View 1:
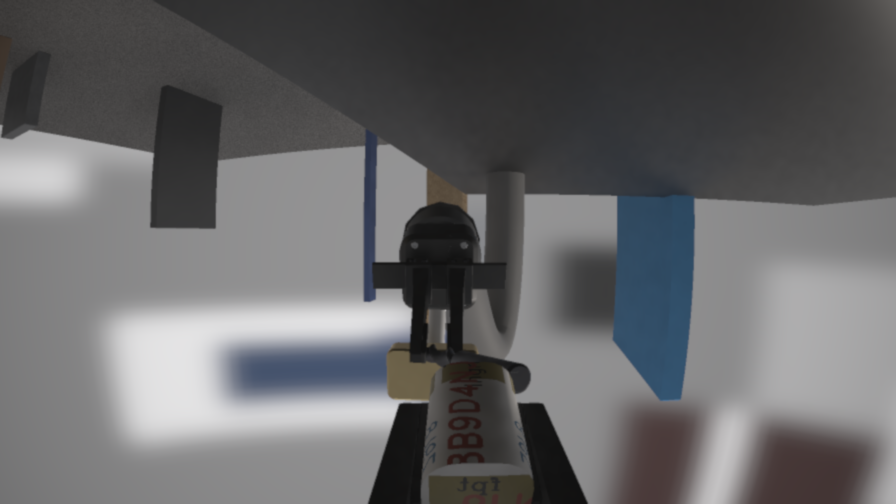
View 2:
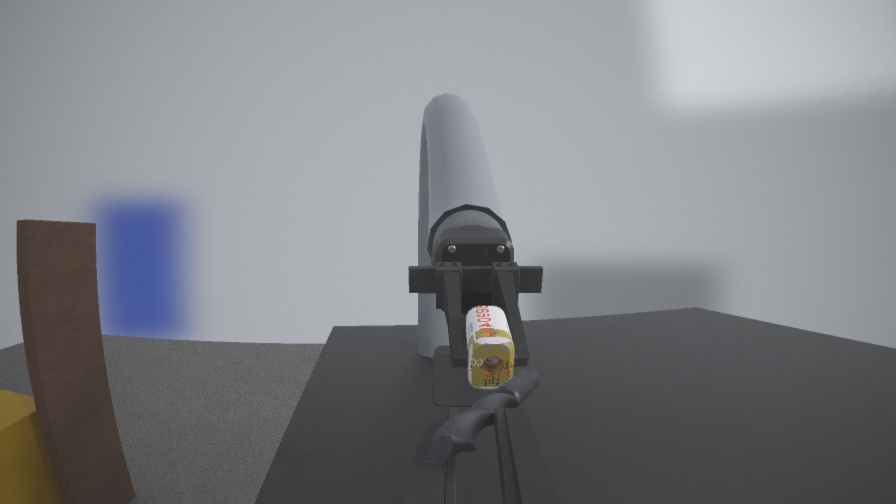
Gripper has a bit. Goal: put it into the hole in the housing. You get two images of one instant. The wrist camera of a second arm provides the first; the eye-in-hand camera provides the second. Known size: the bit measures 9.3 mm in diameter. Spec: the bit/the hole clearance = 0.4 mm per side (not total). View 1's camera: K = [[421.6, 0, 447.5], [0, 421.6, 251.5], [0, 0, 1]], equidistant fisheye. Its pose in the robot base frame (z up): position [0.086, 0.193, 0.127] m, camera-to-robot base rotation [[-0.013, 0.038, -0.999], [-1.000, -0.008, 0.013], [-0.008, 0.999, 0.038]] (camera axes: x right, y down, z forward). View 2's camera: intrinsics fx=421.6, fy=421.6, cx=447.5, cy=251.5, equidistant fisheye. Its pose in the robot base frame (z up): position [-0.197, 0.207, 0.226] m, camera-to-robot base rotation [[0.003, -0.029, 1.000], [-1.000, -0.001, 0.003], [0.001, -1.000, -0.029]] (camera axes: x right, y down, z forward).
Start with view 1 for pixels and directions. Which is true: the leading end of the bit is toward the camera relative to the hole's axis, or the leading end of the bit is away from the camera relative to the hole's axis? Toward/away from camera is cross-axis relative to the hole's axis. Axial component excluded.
away
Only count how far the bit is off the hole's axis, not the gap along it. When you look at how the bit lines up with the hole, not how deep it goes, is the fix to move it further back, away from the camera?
No
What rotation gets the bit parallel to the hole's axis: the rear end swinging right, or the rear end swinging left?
right
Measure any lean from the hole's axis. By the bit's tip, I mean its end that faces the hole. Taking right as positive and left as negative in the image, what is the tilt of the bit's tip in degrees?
25°
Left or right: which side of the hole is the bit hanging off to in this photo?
right
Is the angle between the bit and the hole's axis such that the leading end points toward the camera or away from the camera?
toward
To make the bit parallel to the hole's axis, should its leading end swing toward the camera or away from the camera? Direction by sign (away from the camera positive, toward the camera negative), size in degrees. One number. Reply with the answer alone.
+20
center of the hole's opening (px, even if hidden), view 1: (472, 403)
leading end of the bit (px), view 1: (519, 378)
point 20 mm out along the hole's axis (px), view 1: (470, 364)
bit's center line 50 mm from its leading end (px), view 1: (457, 360)
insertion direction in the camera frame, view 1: [-0.01, 0.27, -0.96]
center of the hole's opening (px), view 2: (493, 366)
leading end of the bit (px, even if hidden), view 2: (529, 379)
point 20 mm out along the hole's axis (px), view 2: (497, 391)
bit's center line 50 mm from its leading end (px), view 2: (501, 403)
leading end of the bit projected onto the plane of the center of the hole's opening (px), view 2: (524, 363)
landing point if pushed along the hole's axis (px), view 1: (525, 405)
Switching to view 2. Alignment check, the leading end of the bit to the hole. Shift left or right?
left
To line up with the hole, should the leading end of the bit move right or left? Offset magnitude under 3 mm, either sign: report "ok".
left
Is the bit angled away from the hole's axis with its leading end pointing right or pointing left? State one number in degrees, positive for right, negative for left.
+14
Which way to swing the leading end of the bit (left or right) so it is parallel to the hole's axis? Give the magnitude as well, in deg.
left, 14 deg
